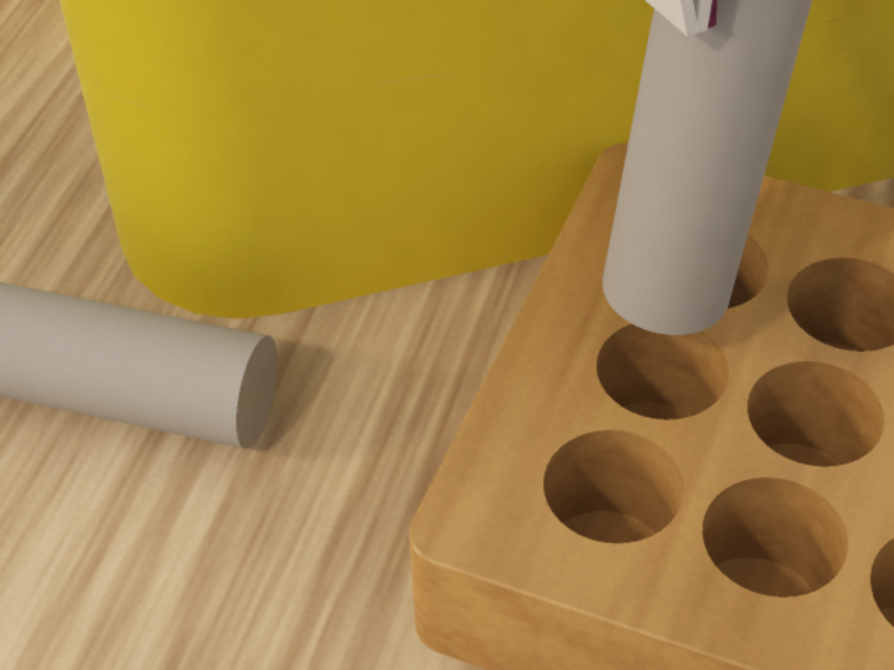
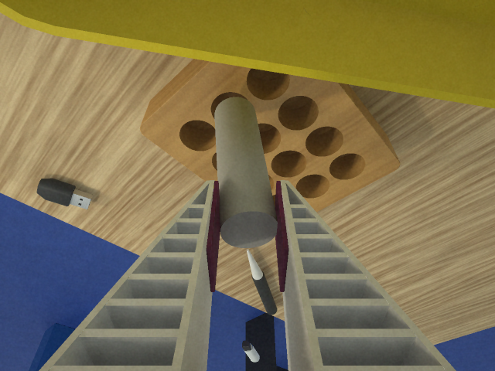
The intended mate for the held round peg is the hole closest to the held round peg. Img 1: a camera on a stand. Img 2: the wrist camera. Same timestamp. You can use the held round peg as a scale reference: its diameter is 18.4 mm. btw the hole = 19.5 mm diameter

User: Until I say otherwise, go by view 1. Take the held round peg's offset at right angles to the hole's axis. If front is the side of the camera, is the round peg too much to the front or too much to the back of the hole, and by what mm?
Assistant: Too much to the back, 5.1 mm.

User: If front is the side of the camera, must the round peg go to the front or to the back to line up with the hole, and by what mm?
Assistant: To the front, 5.1 mm.

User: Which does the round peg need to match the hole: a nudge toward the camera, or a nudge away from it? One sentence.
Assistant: It needs a nudge toward the camera.

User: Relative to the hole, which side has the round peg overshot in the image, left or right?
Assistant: Left

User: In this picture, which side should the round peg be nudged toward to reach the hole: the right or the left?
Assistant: It should be nudged toward the right.

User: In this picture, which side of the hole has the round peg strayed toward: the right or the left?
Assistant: It has strayed toward the left.

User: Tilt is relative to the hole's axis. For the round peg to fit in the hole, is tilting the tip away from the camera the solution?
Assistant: Yes

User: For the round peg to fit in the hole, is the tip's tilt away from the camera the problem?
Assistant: No

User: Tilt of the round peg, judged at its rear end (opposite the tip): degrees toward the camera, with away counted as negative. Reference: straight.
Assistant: -3°

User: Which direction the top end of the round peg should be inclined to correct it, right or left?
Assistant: It should be inclined to the left.

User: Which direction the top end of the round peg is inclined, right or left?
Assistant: It is inclined to the right.

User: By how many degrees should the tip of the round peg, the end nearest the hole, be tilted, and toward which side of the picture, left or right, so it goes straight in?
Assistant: 4° to the right
